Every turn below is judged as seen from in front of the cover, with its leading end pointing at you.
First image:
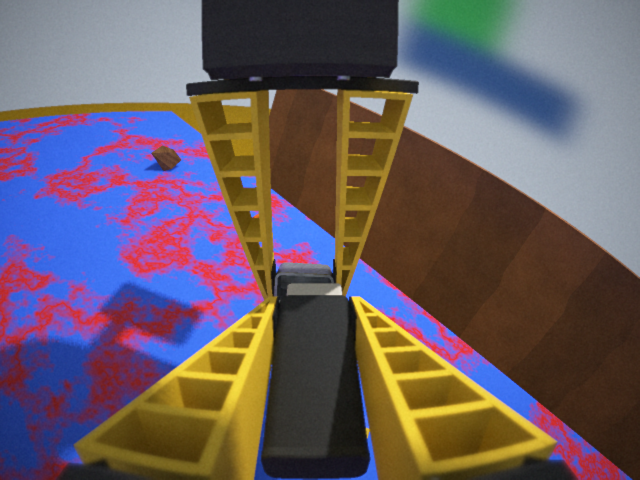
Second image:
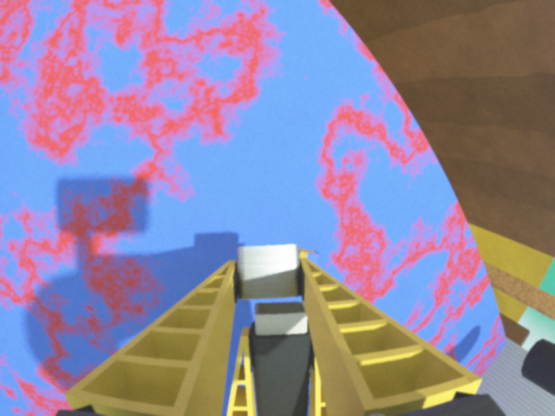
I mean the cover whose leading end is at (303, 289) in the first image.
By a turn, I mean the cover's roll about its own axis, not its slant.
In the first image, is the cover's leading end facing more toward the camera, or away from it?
toward

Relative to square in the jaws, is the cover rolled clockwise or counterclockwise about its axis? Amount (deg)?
clockwise, 3 degrees
